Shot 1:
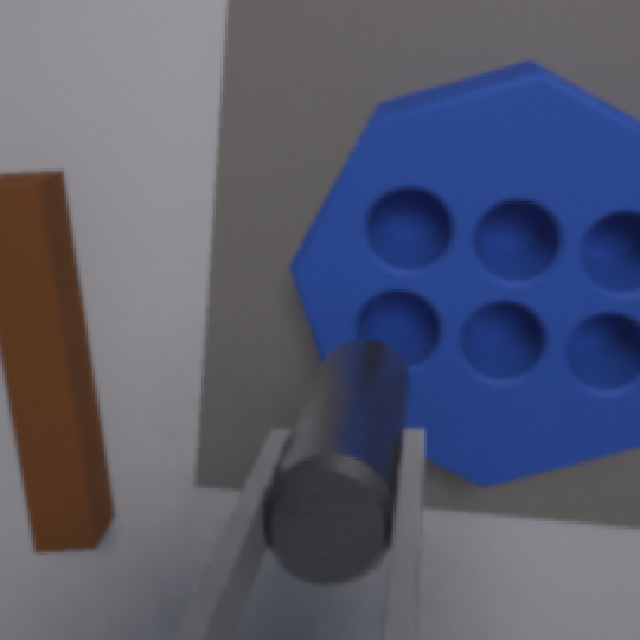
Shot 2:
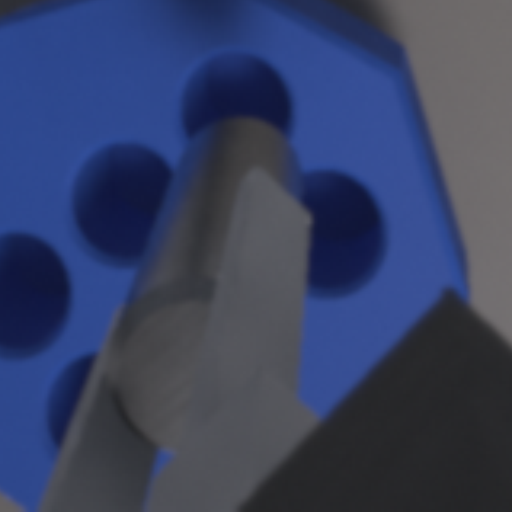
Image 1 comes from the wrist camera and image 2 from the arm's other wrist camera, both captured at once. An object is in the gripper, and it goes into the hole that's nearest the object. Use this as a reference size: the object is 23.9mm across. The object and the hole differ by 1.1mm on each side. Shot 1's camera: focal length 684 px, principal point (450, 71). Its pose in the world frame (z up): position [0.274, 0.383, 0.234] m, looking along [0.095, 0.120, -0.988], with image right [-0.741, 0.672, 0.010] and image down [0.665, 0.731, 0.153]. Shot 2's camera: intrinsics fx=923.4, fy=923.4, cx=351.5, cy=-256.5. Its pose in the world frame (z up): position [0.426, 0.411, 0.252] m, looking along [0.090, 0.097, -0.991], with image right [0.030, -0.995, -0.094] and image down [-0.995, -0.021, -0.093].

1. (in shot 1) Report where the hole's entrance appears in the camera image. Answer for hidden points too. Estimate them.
(397, 333)
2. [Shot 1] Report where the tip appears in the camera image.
(365, 381)
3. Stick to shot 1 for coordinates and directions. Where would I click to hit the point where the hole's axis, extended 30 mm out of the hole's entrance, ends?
(390, 392)
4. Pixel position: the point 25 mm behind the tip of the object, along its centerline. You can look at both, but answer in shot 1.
(351, 434)
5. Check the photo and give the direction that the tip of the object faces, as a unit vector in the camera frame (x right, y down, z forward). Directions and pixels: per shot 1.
[-0.01, -0.01, 1.00]
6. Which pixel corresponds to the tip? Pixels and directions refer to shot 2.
(240, 175)
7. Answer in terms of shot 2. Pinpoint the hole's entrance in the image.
(233, 111)
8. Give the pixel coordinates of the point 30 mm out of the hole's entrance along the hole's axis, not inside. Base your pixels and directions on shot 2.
(200, 156)
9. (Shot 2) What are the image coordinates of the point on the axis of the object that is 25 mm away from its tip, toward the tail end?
(223, 248)
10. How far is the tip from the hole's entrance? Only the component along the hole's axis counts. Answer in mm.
36.4 mm
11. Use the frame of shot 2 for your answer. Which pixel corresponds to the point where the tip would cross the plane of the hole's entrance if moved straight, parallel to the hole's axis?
(274, 116)
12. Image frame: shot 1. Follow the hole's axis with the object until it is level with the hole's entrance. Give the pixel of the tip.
(378, 310)
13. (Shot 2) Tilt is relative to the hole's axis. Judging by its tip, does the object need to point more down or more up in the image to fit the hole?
down
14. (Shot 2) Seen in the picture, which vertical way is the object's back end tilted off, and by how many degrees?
Down, 5.6°
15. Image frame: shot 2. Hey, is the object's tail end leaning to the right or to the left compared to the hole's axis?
Right
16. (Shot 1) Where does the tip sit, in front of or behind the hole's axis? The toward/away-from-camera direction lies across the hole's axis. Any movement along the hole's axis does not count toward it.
In front
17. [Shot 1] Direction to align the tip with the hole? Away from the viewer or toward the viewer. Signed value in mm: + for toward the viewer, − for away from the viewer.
-6.5
